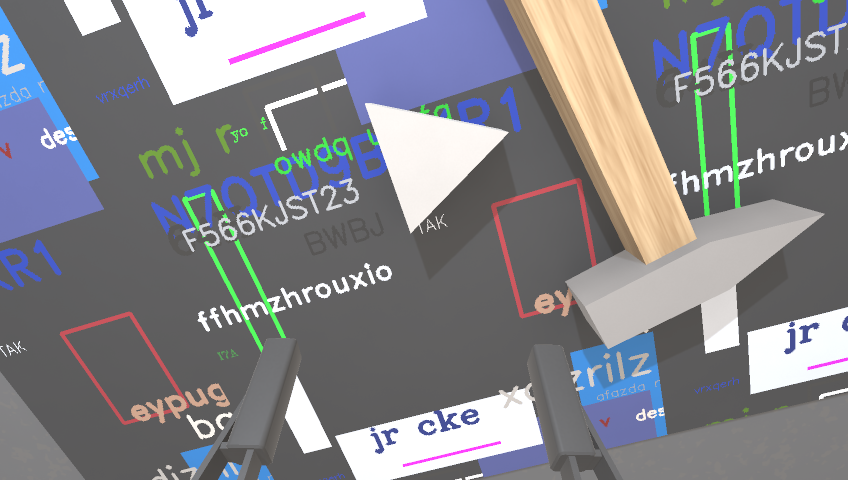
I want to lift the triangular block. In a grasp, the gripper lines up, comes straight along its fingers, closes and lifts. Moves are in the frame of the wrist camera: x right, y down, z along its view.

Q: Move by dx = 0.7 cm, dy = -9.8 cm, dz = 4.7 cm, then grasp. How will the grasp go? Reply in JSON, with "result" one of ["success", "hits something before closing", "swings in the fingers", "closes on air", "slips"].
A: {"result": "closes on air"}

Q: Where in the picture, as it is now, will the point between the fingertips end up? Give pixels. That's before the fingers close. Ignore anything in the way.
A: [433, 86]

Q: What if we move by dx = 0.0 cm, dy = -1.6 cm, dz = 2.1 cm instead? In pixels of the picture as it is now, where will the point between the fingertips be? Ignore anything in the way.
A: [416, 288]

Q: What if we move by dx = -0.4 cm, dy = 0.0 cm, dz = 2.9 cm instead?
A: [406, 329]

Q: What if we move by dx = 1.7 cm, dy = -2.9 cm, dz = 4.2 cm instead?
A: [459, 250]

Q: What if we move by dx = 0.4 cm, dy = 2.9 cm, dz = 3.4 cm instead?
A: [427, 402]

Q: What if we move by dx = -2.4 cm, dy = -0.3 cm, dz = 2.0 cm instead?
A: [348, 326]

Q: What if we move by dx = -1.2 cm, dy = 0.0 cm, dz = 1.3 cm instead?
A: [379, 340]

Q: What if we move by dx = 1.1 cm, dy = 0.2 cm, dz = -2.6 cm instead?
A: [461, 392]
